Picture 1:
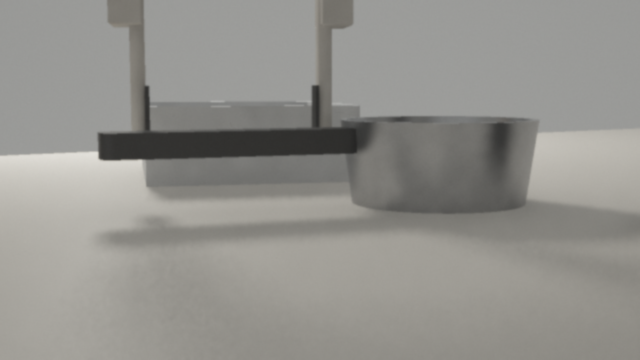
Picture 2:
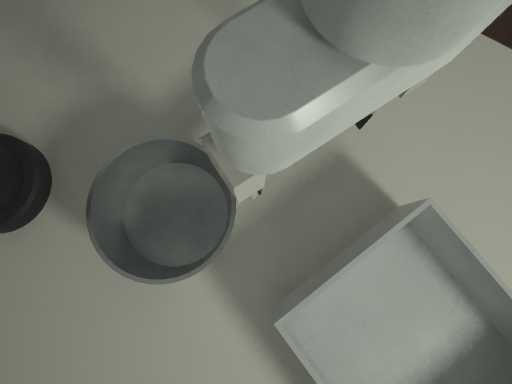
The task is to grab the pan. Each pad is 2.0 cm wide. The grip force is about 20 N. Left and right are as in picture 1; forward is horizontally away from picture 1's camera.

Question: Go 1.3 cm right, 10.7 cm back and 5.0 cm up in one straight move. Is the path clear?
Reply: Yes.
